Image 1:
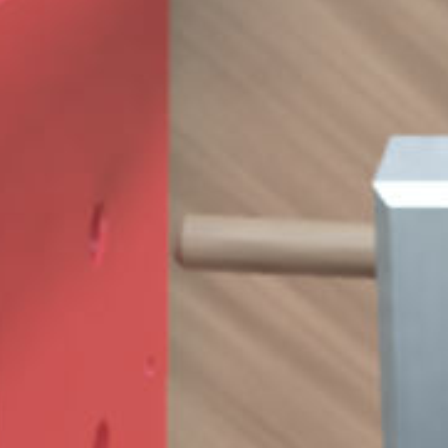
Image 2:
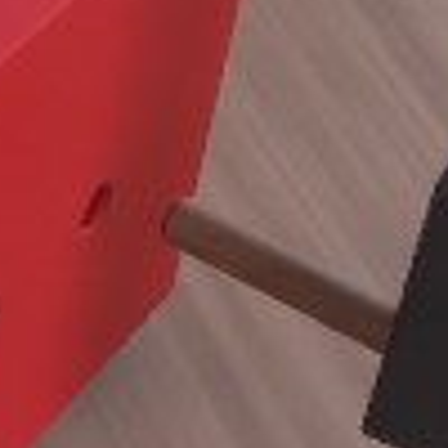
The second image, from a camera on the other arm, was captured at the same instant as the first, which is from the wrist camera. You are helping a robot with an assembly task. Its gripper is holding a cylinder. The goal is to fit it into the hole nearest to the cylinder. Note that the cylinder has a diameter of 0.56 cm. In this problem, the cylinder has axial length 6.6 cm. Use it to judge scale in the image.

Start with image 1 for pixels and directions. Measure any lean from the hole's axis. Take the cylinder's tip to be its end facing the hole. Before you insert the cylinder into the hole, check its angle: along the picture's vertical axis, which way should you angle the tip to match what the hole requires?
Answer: Up

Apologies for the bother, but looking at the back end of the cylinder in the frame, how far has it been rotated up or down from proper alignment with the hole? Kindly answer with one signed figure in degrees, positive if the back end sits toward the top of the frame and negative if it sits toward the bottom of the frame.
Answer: +1.6°

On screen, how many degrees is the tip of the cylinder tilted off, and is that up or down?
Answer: 1.6°, down

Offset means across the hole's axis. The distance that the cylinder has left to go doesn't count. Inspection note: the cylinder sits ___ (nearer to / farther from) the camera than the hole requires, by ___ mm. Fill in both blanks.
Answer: Nearer to, 3.3 mm

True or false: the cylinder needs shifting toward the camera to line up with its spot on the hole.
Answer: False
